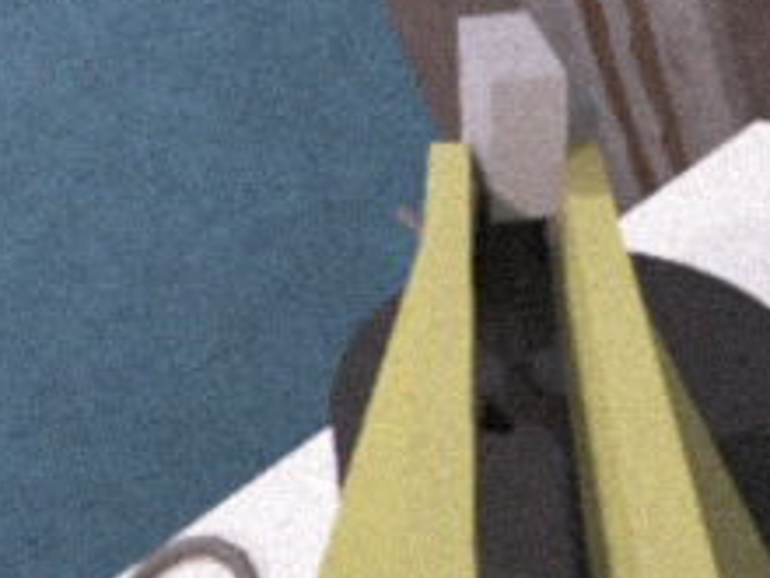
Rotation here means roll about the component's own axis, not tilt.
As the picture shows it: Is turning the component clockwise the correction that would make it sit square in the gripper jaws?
yes
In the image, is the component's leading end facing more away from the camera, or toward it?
away
